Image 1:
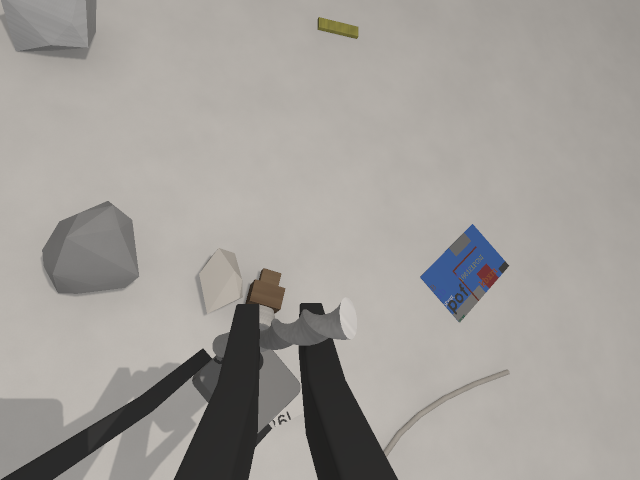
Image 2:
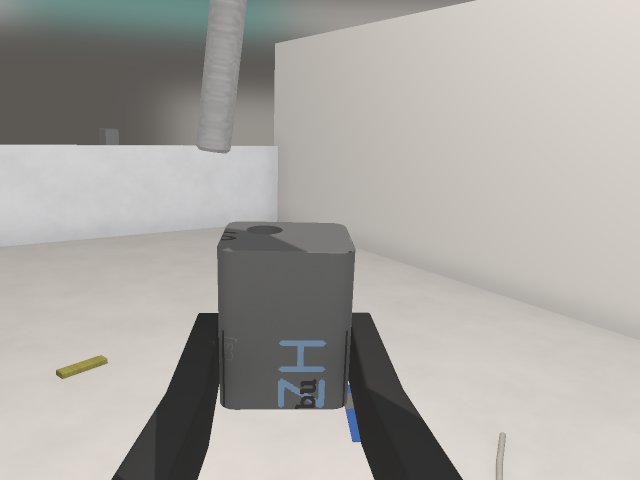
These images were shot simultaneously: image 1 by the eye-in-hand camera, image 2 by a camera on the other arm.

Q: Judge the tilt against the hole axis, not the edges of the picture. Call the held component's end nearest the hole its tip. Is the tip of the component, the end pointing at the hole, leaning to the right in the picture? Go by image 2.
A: No
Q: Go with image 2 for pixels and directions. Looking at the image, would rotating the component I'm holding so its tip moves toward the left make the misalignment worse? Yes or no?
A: Yes
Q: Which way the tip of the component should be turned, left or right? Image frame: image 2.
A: It should be turned to the right.
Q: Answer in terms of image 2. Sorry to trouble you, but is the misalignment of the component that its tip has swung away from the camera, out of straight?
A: No
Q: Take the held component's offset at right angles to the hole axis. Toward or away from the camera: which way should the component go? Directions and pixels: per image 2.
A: Away from the camera
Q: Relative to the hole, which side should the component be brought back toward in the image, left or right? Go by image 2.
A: Right
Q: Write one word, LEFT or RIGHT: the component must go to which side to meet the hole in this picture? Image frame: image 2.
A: RIGHT
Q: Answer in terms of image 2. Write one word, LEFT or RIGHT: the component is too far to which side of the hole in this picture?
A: LEFT
